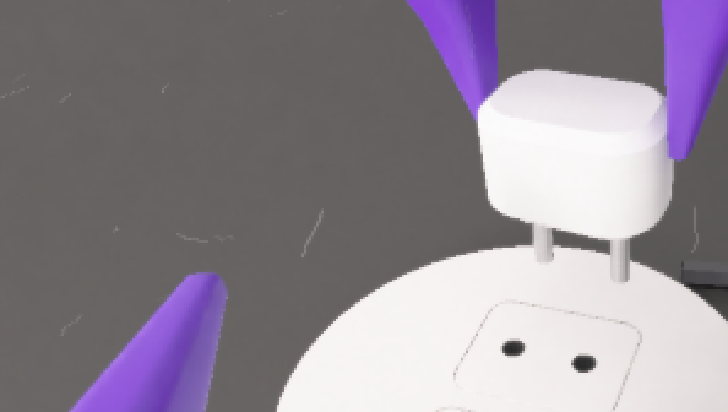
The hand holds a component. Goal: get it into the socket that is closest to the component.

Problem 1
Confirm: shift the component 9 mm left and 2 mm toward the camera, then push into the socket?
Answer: Not yet. Turn the component 5.7° counterclockwise, as seen from its top. Then make that move, and guide it straight in.
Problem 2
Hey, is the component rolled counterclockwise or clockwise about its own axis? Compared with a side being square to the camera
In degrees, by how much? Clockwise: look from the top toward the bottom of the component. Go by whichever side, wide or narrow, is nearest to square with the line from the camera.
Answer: clockwise, 25.3°
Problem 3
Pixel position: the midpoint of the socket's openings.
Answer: (548, 355)
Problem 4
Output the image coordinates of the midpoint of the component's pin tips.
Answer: (581, 268)
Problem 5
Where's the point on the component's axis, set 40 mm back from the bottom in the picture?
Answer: (574, 113)
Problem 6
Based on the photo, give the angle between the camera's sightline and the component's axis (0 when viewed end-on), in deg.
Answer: 49.3°
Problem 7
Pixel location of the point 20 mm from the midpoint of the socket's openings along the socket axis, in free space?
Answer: (542, 297)
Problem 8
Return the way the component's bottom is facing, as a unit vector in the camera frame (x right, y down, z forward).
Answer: [0.10, 0.70, 0.70]
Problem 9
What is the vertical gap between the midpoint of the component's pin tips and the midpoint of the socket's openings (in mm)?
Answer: 26 mm
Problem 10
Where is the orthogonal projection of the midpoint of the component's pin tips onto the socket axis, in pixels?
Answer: (540, 277)
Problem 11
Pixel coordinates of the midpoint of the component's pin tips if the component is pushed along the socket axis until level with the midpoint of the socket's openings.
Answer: (585, 347)
